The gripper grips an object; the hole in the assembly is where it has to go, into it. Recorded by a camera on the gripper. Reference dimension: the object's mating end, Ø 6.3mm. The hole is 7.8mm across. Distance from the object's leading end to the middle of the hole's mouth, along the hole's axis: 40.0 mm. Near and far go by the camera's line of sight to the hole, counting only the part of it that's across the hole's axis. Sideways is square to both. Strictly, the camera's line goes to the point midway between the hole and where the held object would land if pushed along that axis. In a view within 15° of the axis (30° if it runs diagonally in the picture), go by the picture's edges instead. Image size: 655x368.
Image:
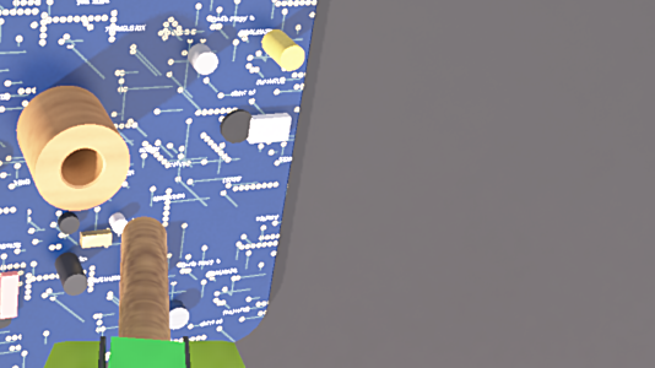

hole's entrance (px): [82, 168]
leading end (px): [144, 235]
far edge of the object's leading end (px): [152, 253]
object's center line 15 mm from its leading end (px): [144, 305]
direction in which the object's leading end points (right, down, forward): [-0.01, -0.39, 0.92]
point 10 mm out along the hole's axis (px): [97, 197]
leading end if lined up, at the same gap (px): [153, 306]
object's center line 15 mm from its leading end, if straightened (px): [180, 302]
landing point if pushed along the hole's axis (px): [73, 106]
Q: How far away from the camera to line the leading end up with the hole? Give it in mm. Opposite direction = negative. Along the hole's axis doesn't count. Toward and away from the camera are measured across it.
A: 12.3
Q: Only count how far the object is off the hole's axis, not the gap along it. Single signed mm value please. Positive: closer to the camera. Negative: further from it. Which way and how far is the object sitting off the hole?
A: 12.3
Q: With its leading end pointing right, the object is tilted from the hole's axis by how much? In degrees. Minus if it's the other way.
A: 16.5
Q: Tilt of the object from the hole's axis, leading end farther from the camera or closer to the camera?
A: farther
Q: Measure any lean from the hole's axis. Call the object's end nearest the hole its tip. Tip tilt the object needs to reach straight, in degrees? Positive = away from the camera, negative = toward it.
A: -7.0°
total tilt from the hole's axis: 17.9 degrees
